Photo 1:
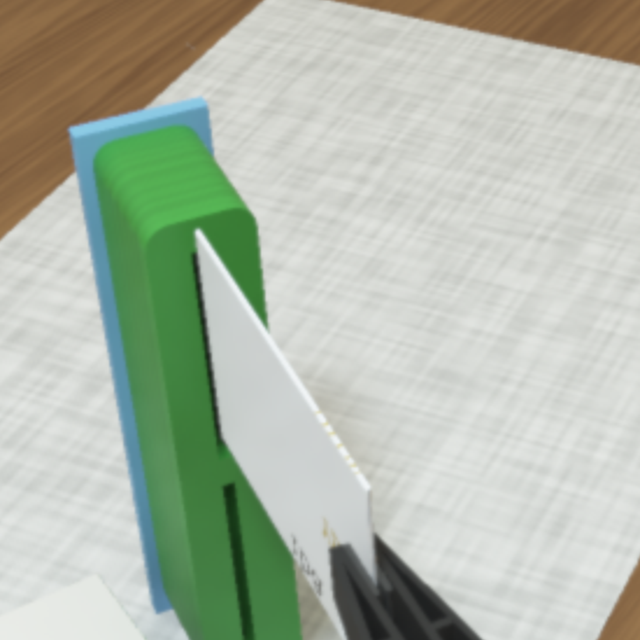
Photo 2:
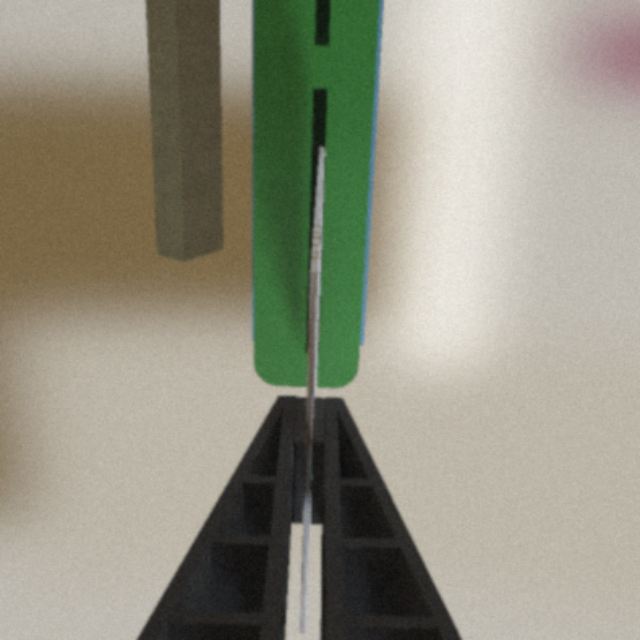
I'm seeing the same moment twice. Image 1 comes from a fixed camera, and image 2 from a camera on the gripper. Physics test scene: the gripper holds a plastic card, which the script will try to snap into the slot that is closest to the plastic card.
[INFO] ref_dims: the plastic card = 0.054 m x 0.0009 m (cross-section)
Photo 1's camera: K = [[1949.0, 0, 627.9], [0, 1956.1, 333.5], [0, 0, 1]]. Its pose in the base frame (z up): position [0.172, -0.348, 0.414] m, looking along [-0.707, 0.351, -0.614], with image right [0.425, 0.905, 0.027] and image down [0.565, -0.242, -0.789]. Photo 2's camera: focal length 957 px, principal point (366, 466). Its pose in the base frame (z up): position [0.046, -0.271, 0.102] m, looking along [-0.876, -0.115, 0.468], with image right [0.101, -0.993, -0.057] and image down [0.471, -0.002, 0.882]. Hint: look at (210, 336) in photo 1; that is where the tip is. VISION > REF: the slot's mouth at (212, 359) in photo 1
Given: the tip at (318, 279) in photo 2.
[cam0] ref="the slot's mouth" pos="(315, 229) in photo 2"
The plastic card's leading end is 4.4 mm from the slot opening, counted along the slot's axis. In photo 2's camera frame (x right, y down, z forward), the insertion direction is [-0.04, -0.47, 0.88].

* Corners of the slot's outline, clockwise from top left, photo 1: (191, 253), (204, 249), (231, 456), (218, 460)
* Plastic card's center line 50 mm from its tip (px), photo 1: (300, 480)
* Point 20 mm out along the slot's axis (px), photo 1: (244, 413)
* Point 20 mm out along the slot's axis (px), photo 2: (314, 255)
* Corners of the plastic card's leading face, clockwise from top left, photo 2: (320, 154), (324, 154), (316, 390), (312, 390)
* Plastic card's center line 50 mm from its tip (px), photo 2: (313, 368)
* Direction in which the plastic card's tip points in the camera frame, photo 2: [-0.03, -0.47, 0.88]
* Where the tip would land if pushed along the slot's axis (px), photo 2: (318, 273)
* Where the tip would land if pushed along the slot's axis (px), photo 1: (203, 325)

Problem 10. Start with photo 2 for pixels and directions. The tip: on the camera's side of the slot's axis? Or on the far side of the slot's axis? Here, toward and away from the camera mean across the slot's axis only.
Far side

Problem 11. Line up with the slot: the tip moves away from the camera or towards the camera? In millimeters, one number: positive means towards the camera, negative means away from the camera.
9.4

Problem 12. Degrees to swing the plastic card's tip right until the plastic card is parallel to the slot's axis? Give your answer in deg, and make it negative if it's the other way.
0

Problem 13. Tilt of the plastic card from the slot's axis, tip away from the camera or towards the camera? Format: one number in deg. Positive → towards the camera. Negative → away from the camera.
0

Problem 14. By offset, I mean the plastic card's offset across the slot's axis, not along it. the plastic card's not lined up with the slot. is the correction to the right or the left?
to the left
